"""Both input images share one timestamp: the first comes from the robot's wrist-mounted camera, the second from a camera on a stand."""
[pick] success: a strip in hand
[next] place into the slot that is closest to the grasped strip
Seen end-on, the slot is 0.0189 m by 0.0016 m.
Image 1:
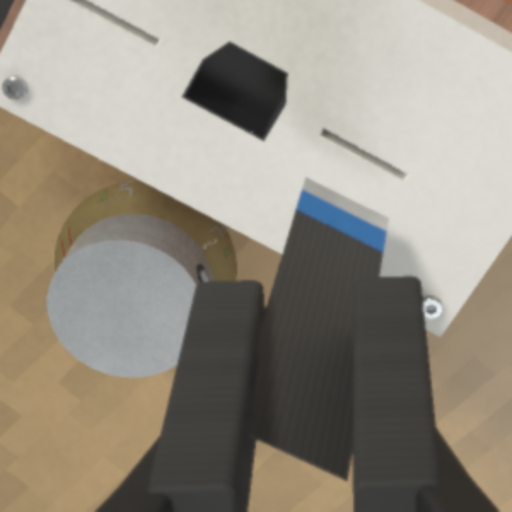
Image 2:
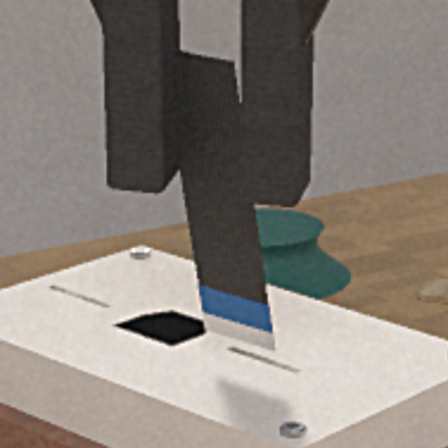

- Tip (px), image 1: [346, 198]
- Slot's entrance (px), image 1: [364, 155]
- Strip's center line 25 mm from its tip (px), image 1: [326, 287]
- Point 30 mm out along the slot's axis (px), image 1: [357, 233]
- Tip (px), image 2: [240, 339]
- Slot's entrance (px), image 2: [263, 359]
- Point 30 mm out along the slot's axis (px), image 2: [261, 215]
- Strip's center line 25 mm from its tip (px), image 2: [222, 223]
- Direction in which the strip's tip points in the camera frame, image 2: [0.08, 0.87, 0.49]
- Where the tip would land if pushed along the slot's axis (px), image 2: [240, 369]
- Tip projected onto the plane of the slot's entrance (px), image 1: [348, 183]
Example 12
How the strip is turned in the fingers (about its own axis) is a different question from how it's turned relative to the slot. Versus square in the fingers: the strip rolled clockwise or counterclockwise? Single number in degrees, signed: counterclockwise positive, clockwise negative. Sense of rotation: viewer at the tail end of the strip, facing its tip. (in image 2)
-28
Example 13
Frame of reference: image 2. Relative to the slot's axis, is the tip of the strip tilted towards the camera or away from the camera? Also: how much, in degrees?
7 degrees away
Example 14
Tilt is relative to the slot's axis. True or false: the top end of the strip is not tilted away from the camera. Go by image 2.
True
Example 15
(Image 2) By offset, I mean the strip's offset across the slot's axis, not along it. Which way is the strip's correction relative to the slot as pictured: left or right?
Right
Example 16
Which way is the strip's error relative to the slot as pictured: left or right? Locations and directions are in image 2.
Left
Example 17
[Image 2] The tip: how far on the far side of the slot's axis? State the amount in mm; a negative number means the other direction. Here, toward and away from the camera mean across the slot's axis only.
-5
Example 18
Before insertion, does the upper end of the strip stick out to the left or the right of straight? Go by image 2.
left
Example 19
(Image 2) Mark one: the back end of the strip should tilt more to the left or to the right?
right
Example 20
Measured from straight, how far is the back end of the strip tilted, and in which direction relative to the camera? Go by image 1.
9°, away from the camera
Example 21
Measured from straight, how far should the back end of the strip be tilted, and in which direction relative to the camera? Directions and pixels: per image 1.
9°, toward the camera
